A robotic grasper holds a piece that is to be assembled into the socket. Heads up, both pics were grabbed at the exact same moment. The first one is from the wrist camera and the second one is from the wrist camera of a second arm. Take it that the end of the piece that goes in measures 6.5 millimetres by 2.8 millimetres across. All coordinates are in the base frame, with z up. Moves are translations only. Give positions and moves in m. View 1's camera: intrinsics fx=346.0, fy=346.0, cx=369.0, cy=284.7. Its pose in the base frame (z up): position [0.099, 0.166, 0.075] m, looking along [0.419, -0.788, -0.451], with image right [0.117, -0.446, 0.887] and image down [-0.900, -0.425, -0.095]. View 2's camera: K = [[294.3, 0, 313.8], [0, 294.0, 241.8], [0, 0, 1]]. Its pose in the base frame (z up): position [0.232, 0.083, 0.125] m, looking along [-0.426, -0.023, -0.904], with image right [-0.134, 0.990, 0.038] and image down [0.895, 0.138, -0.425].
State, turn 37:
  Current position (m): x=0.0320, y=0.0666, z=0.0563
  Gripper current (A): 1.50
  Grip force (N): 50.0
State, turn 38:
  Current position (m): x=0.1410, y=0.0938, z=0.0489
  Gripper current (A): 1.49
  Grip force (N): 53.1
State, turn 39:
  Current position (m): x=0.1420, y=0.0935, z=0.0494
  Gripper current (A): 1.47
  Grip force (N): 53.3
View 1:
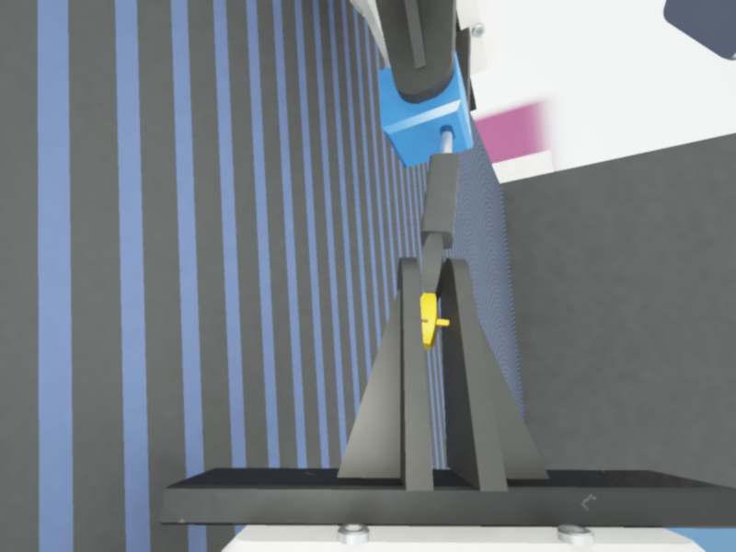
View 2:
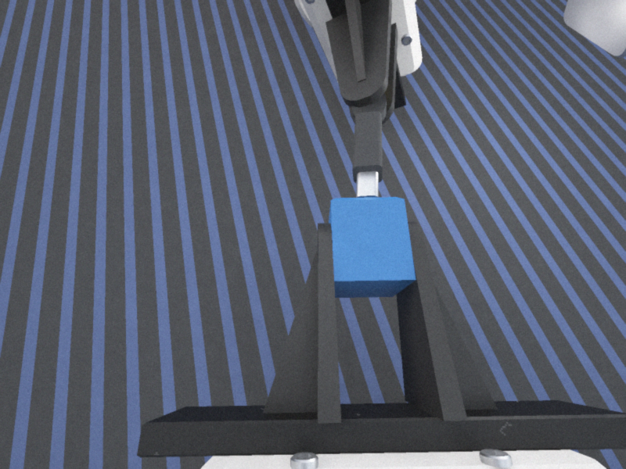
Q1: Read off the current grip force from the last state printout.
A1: 53.3 N
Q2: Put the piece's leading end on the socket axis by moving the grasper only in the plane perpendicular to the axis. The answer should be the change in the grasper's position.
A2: x=0.0000, y=-0.0001, z=0.0002
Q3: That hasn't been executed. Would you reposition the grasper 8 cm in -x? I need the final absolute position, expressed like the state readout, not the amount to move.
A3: x=0.0620, y=0.0935, z=0.0494
